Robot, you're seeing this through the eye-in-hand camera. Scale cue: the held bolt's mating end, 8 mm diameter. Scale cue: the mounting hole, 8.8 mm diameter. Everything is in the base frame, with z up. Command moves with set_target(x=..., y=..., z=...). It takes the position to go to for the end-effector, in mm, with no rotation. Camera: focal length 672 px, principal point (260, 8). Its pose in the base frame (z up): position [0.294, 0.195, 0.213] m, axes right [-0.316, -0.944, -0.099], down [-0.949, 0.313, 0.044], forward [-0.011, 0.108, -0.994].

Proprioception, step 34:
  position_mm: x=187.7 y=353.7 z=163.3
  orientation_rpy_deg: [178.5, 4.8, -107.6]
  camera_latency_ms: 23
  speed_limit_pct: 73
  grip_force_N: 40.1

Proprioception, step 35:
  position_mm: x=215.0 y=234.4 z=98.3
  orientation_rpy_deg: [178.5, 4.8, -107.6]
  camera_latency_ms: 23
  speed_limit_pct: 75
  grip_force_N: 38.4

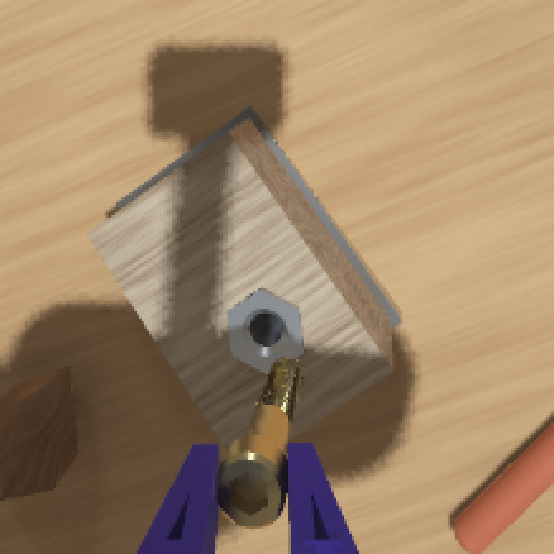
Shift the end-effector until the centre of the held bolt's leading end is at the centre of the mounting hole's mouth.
set_target(x=215.4, y=241.8, z=77.1)
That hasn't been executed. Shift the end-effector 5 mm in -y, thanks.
set_target(x=215.0, y=229.4, z=98.3)
